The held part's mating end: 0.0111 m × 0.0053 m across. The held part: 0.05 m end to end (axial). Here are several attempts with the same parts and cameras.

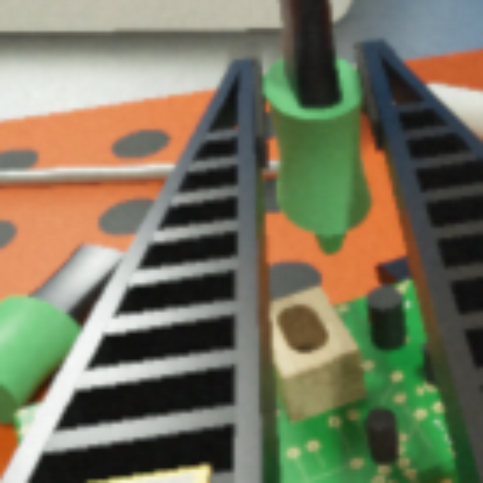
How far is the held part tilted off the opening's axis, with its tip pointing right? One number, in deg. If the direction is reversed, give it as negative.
-2
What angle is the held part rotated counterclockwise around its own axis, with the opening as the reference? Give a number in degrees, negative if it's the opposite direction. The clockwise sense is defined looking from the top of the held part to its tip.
-8
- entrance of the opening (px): [302, 328]
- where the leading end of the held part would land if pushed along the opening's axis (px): [339, 316]

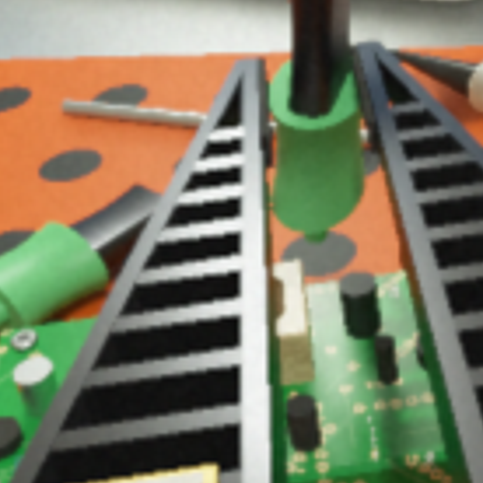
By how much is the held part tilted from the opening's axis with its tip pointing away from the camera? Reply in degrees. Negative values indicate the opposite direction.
8
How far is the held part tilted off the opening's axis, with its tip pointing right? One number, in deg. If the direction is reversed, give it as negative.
-7
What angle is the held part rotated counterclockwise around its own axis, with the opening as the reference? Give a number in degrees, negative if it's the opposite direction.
-20
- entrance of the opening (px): [263, 299]
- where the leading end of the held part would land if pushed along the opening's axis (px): [324, 267]

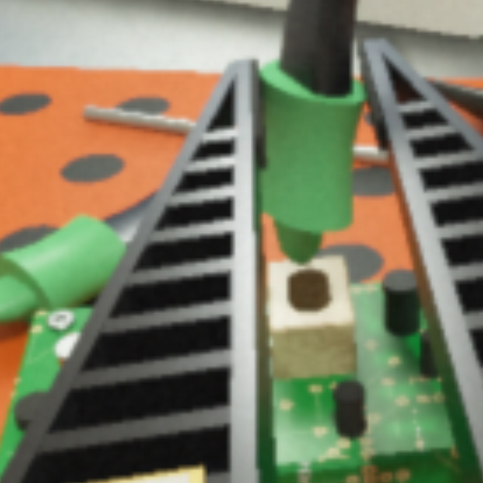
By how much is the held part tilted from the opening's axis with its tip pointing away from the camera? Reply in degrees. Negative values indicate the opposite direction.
-7
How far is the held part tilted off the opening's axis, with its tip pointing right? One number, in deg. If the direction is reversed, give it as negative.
-10
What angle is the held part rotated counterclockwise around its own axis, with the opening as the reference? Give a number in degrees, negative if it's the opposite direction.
21
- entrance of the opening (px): [308, 290]
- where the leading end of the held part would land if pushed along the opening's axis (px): [299, 305]

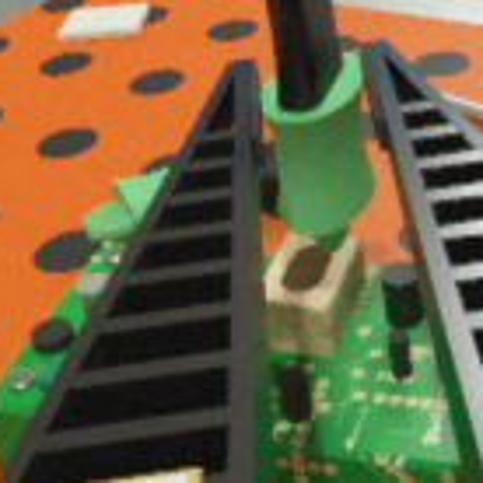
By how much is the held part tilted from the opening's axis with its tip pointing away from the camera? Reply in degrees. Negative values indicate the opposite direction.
1
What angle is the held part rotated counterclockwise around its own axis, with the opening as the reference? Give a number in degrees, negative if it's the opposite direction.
-1
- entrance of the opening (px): [307, 268]
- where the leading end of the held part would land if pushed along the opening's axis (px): [339, 269]

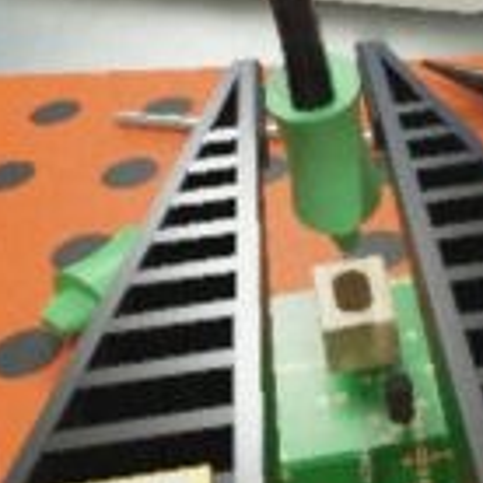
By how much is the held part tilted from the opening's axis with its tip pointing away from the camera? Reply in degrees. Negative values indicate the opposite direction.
0
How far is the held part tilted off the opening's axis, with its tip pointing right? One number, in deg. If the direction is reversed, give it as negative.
4
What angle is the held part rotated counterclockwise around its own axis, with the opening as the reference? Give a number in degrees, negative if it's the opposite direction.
-2
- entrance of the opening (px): [352, 291]
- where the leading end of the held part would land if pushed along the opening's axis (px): [361, 341]

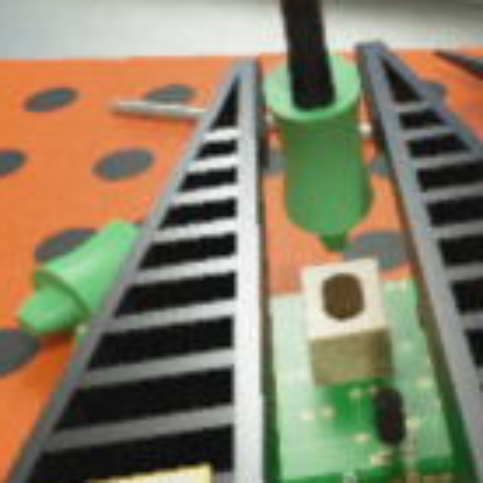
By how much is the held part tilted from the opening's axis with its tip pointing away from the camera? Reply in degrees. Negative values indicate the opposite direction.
0
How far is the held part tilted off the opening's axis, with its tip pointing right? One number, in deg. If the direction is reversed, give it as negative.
0
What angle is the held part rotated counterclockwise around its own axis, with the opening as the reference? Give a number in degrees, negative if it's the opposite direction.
0
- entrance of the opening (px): [342, 296]
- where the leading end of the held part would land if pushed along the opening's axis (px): [342, 296]

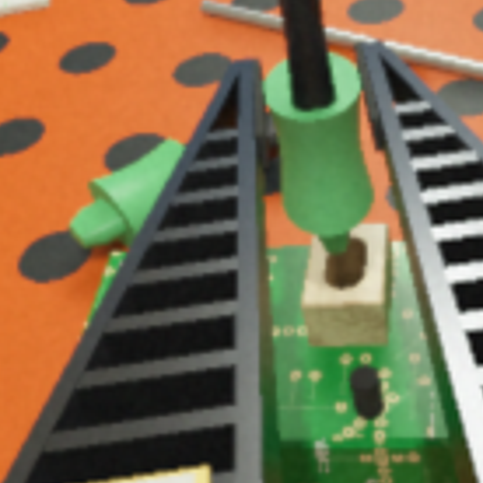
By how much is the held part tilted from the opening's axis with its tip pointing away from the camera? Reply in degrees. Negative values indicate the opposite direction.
-7
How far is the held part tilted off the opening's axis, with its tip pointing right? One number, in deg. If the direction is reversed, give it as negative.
-2
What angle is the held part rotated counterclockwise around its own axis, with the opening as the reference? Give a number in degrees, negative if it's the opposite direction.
11
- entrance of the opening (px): [346, 262]
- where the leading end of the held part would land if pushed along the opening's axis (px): [341, 280]

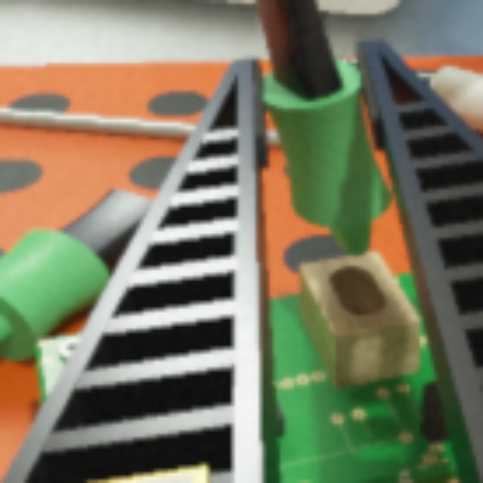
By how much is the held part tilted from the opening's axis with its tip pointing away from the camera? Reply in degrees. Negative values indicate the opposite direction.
-4
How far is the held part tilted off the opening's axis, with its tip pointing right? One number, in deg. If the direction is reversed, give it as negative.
14
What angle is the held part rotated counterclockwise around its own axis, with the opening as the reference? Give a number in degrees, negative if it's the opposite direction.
7
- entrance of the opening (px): [357, 290]
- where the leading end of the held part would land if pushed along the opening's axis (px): [353, 264]
